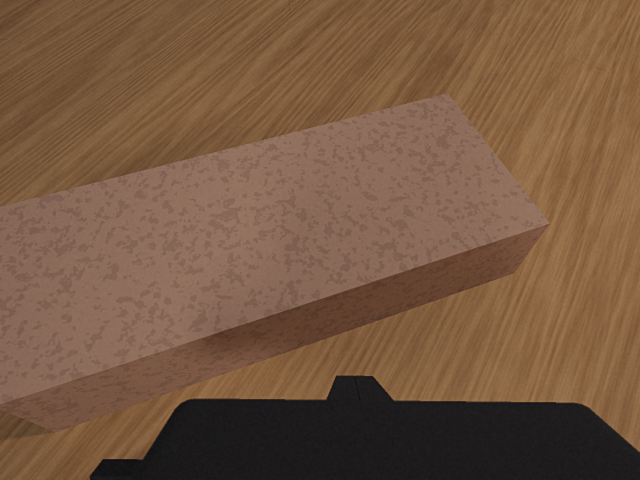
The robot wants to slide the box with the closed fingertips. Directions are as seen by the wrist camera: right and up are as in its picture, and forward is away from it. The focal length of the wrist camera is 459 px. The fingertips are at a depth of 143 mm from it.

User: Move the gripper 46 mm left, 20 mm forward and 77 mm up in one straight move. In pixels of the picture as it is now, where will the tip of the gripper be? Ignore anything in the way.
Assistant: [220, 151]

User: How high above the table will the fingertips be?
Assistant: 47 mm

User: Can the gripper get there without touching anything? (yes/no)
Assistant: no

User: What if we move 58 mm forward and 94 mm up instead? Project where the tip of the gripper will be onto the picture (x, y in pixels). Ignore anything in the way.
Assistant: [344, 128]
